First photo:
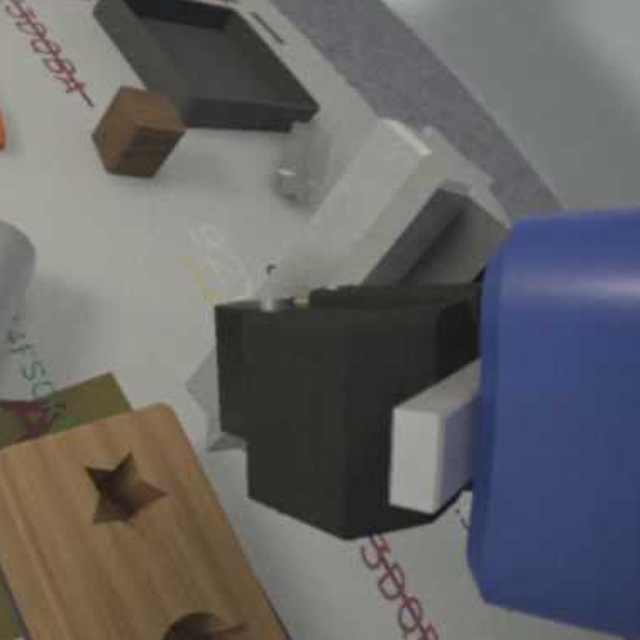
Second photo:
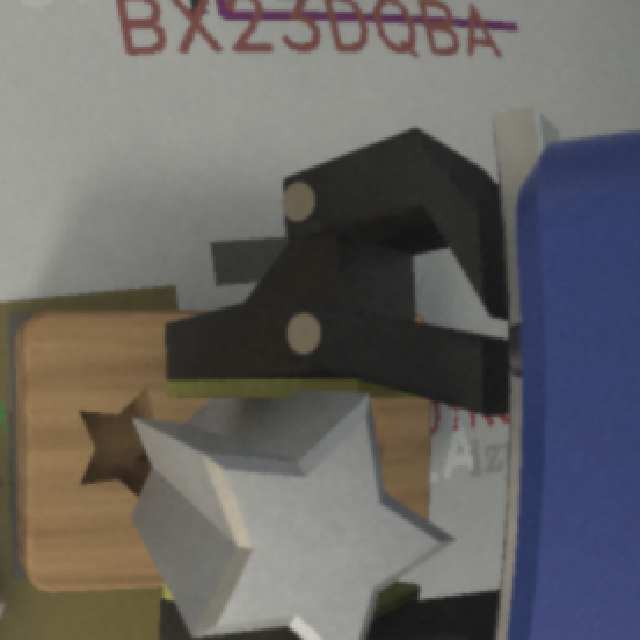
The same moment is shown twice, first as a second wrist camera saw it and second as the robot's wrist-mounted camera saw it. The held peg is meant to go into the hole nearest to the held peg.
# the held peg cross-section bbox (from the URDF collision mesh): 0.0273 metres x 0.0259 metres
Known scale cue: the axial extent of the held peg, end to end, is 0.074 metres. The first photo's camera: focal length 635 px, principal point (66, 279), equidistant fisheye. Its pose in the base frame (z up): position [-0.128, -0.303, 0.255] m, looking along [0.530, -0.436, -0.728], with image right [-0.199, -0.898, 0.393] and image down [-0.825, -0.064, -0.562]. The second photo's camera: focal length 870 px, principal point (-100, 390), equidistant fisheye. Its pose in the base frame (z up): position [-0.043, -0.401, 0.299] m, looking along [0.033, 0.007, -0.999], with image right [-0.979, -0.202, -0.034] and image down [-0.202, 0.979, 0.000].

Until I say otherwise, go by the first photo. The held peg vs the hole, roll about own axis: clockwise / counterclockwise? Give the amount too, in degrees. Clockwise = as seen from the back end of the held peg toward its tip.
Clockwise, 1.0°
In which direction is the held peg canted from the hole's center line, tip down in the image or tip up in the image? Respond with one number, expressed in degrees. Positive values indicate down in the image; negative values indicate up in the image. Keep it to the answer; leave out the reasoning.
8.3
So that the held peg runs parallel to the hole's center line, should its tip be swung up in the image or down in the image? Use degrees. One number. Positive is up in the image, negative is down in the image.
8.3
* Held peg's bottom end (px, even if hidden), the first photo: (235, 422)
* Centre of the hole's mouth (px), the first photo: (124, 495)
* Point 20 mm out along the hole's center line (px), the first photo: (160, 472)
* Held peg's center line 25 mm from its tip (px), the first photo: (298, 354)
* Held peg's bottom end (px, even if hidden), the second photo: (196, 466)
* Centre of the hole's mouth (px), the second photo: (128, 446)
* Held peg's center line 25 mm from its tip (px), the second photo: (224, 483)
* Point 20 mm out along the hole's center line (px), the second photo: (150, 452)
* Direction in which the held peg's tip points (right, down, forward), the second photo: [0.18, -0.01, 0.98]
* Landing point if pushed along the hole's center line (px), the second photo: (128, 446)
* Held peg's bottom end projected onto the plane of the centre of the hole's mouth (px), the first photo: (124, 494)
